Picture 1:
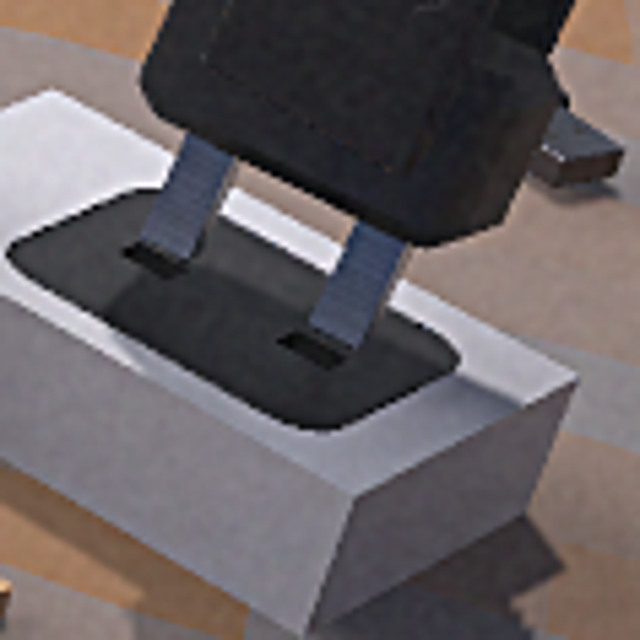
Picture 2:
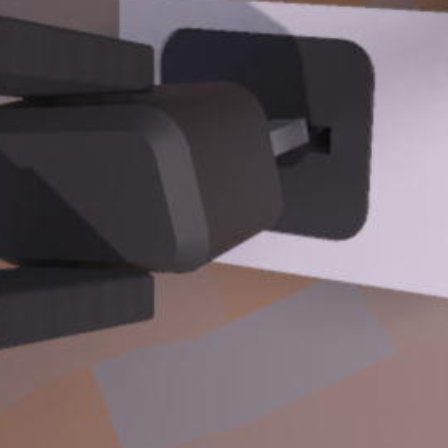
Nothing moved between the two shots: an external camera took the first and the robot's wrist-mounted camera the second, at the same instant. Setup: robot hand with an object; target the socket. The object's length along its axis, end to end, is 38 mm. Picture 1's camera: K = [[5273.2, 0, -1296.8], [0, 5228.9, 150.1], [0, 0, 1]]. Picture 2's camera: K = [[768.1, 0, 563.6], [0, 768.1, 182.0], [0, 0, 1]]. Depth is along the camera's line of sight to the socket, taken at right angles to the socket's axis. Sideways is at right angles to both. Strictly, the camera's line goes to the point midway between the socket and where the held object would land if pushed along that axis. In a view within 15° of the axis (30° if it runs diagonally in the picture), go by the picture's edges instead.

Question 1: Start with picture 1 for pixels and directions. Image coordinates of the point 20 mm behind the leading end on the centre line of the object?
(322, 141)
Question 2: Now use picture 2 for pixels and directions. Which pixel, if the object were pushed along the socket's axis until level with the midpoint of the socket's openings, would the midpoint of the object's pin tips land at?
(251, 130)
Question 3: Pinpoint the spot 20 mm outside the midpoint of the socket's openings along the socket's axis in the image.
(181, 138)
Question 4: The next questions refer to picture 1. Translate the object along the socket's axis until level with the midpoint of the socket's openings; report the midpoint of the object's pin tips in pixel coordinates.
(244, 314)
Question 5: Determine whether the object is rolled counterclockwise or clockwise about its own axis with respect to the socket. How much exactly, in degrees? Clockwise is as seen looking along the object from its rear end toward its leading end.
counterclockwise, 7°
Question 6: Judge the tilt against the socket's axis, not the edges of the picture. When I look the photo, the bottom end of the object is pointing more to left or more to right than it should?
left
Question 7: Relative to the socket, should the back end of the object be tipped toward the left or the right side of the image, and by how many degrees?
Toward the left side, 5 degrees
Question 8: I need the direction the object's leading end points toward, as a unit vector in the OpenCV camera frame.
[-0.30, 0.88, 0.36]
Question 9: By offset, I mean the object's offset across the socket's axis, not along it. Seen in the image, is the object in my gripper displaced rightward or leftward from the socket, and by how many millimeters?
Rightward, 1.6 mm
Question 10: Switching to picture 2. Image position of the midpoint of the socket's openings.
(260, 133)
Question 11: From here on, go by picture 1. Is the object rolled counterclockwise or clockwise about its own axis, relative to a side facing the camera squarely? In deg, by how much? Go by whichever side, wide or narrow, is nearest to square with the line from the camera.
clockwise, 15°
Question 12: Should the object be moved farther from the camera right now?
Yes
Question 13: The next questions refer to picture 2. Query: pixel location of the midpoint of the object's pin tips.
(240, 130)
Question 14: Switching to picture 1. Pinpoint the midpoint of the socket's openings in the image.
(232, 305)
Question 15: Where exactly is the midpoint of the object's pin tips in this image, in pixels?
(251, 292)
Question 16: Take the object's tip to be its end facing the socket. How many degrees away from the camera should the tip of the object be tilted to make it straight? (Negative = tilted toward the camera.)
11°
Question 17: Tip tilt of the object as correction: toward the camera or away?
As correction, the tip should be tilted 11° away from the camera.
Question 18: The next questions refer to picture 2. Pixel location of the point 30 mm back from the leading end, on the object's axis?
(107, 180)
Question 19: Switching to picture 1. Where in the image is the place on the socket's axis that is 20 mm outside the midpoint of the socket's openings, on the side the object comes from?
(283, 159)
